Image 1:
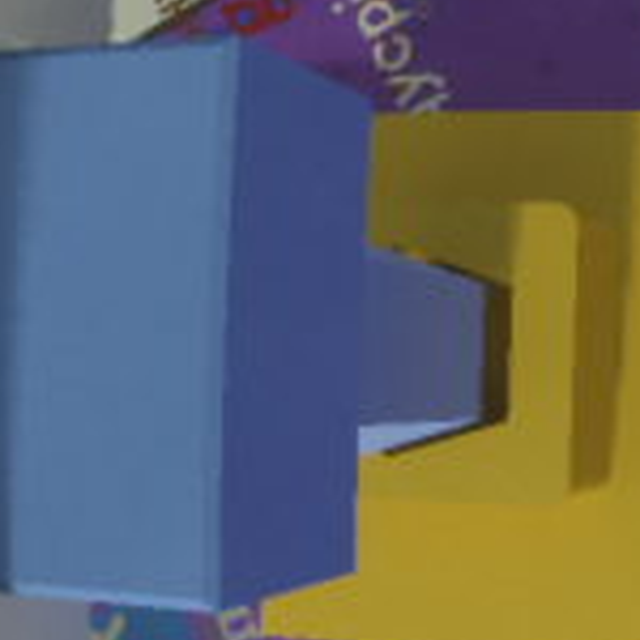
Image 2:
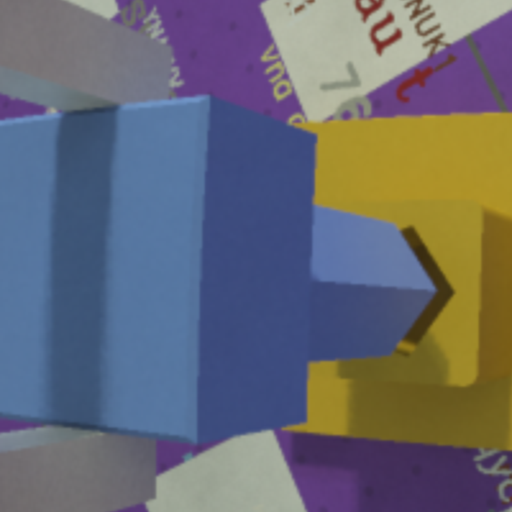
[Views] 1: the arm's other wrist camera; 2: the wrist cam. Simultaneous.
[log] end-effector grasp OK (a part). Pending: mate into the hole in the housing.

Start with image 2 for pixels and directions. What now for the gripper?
It's lined up and straight, so push it straight in.
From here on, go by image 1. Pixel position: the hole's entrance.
(422, 351)
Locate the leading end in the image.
(396, 350)
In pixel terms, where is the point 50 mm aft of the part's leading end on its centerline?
(242, 338)
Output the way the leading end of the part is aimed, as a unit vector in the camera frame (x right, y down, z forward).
[0.21, -0.01, 0.98]
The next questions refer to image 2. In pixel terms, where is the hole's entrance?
(390, 290)
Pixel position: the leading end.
(374, 289)
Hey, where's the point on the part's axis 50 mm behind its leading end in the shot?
(259, 280)
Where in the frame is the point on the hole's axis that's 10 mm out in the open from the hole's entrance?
(372, 289)
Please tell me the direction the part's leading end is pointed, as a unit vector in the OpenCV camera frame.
[0.33, 0.00, 0.94]
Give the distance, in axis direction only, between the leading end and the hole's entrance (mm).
9.9 mm
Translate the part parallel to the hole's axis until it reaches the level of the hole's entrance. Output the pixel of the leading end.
(392, 290)
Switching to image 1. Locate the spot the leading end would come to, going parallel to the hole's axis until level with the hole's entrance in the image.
(419, 352)
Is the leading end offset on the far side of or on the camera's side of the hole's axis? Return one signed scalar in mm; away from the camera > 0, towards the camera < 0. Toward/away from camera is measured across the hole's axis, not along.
0.4
